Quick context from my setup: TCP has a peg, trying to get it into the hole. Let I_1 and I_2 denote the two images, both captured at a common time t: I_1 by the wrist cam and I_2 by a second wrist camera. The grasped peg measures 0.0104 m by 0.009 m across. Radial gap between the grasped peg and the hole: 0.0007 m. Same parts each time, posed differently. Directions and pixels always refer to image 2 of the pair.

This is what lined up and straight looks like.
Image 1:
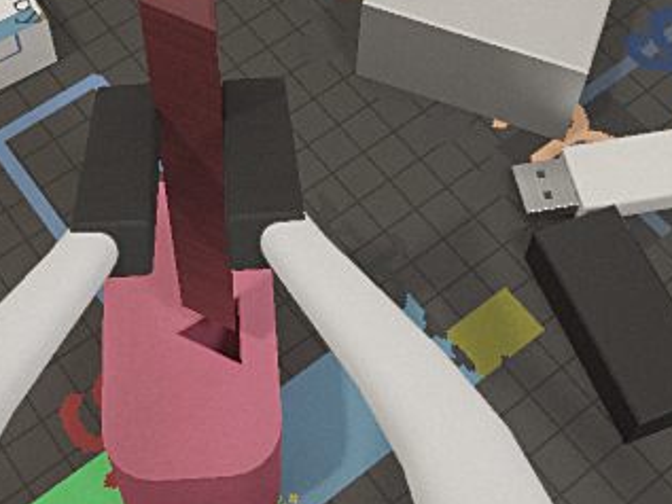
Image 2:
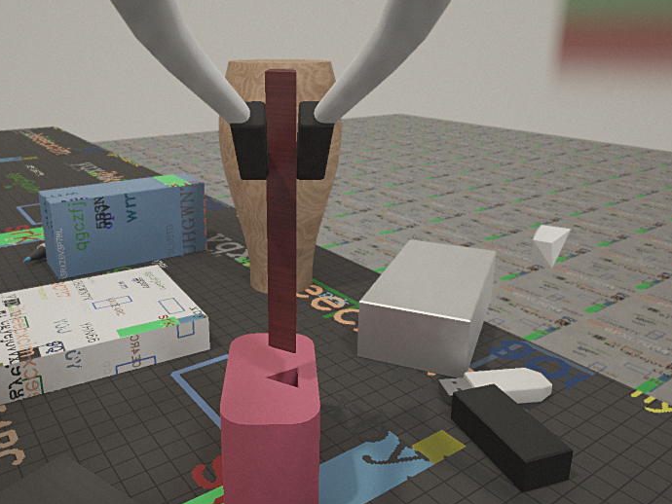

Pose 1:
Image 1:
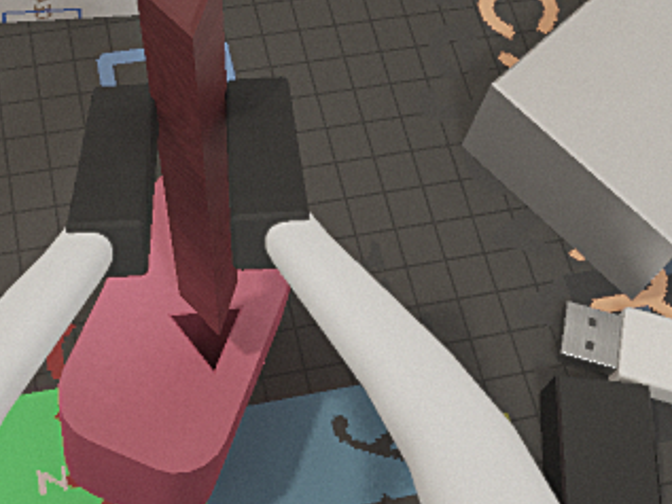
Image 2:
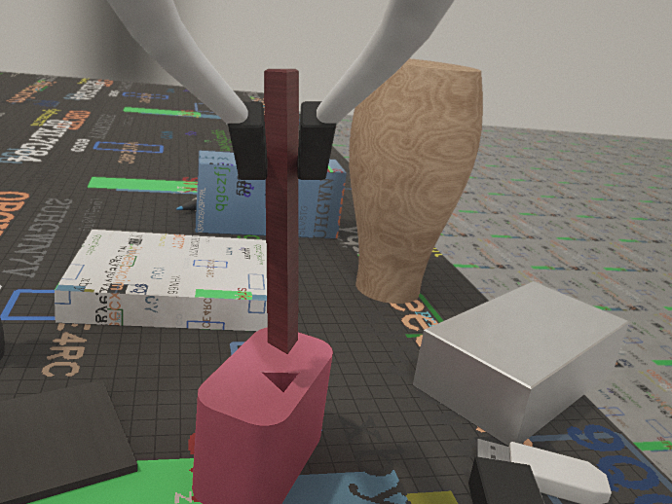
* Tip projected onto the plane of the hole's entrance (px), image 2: (281, 377)

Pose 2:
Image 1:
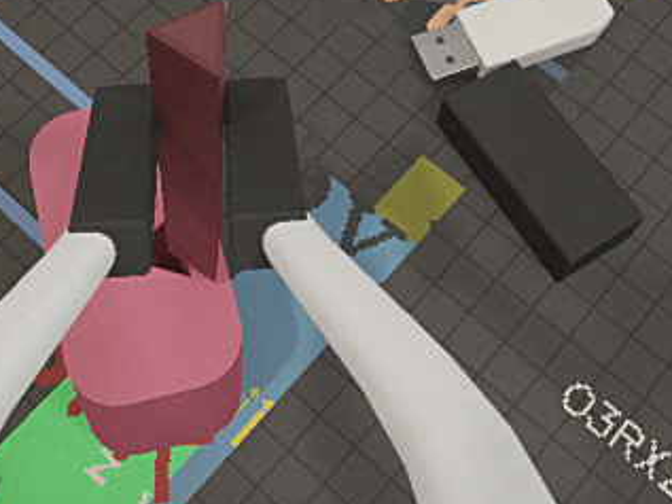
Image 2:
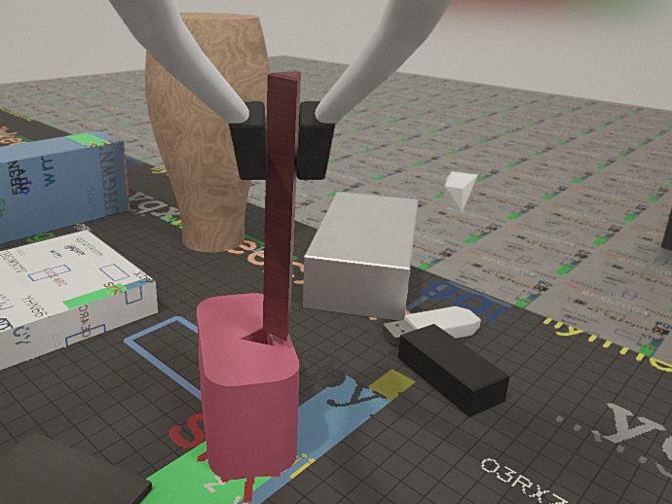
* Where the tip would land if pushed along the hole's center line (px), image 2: (279, 340)

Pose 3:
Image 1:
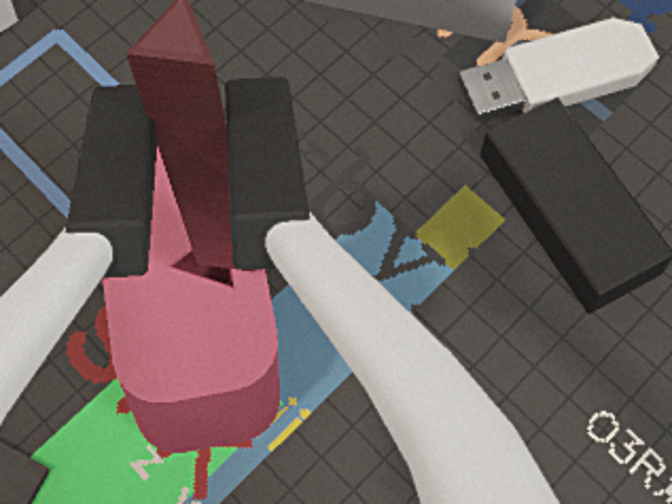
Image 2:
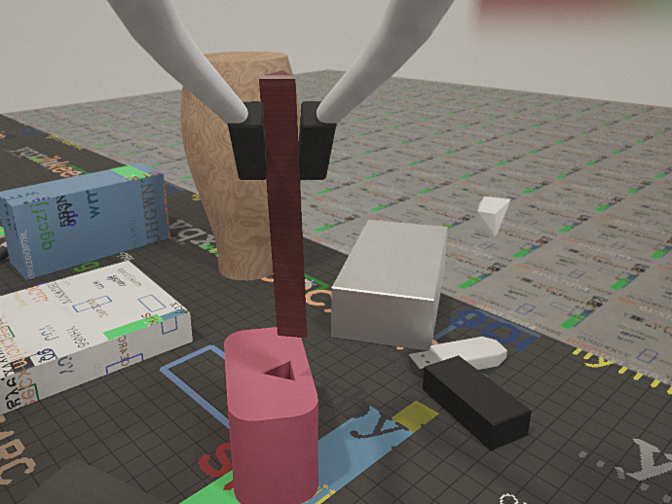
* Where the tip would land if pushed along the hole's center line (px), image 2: (295, 382)

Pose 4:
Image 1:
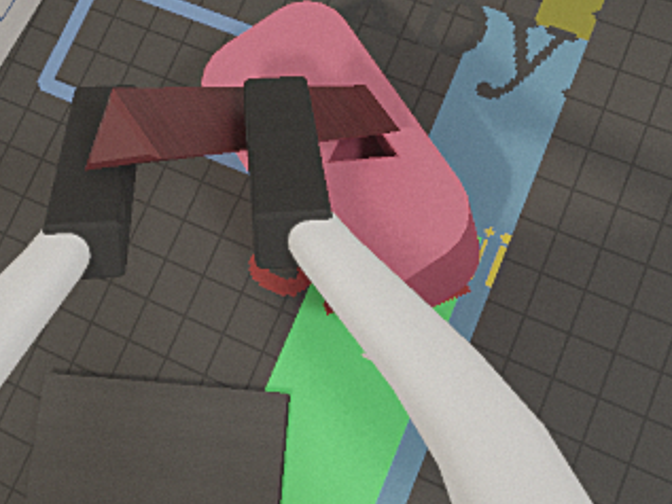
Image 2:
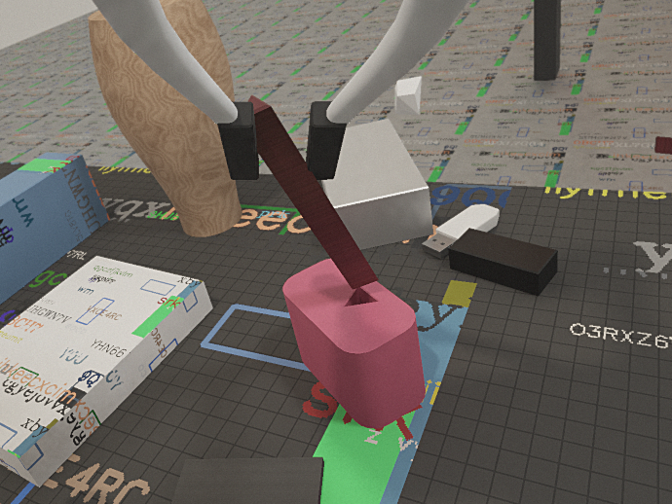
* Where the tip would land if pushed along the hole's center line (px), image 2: (367, 293)
